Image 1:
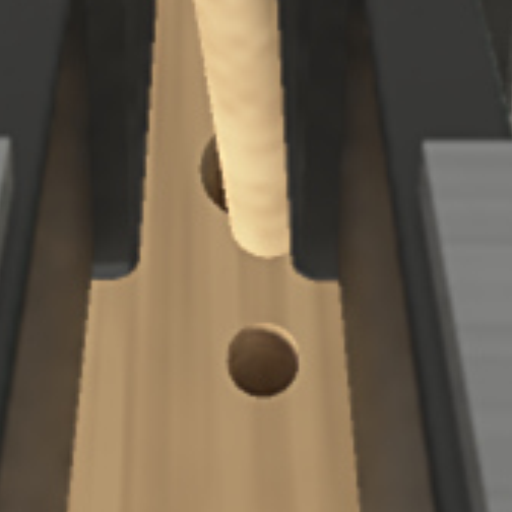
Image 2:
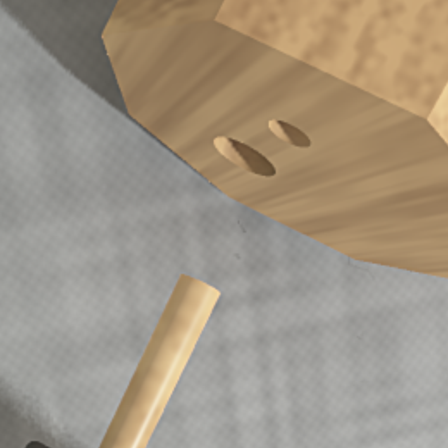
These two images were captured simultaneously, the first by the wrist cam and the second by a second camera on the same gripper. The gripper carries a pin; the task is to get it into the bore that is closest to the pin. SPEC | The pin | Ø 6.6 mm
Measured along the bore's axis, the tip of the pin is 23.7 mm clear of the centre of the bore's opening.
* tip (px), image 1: (269, 219)
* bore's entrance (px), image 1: (262, 359)
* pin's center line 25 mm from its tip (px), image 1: (244, 27)
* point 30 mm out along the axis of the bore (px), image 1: (253, 182)
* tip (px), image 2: (200, 283)
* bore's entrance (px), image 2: (289, 134)
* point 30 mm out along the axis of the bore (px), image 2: (187, 326)
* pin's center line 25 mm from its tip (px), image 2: (127, 436)
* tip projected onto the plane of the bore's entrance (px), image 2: (282, 129)
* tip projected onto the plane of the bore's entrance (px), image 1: (275, 355)
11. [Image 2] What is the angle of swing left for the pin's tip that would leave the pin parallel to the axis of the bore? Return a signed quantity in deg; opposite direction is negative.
-2.5
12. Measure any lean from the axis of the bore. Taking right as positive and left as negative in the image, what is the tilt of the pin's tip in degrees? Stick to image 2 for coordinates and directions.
-2.5°
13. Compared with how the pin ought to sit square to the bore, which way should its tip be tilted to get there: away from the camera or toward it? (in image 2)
Away from the camera
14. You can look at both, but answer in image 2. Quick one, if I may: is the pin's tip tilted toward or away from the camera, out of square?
Toward
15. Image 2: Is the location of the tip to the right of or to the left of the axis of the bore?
left
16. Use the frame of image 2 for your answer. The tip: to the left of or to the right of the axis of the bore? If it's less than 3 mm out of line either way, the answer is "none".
none
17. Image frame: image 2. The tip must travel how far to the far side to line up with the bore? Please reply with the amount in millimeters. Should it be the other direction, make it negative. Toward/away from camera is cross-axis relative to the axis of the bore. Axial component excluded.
0.0
